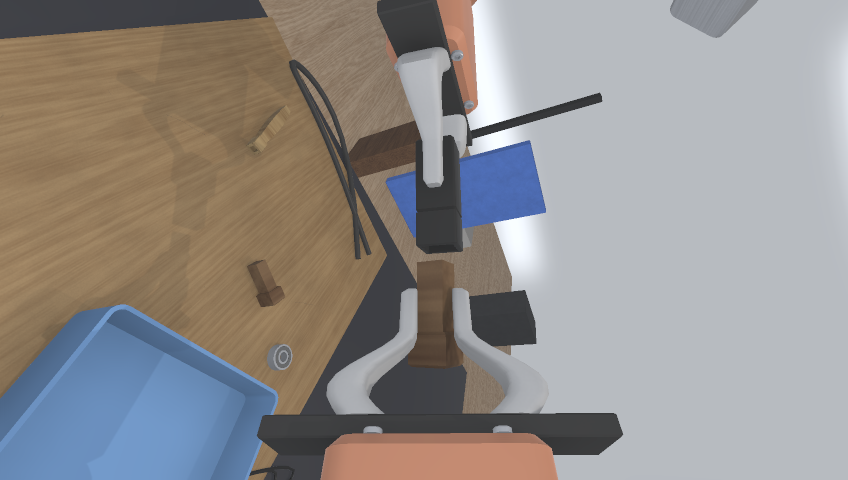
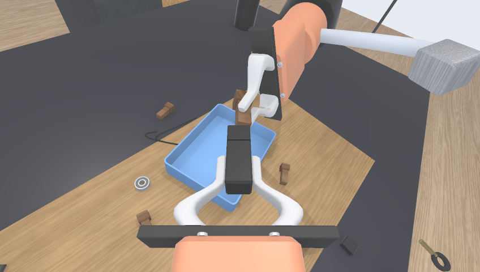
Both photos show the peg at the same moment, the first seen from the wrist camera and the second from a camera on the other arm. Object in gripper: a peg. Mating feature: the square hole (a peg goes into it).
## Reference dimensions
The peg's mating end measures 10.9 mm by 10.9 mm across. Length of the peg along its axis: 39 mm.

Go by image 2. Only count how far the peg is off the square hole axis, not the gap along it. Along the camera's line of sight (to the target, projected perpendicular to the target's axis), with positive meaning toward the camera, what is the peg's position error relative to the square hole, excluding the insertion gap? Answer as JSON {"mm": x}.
{"mm": -1.3}
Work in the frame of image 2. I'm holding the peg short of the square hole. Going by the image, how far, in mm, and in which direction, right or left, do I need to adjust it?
3.5 mm, left
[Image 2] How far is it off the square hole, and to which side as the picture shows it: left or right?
3.5 mm to the right
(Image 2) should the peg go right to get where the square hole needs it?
no
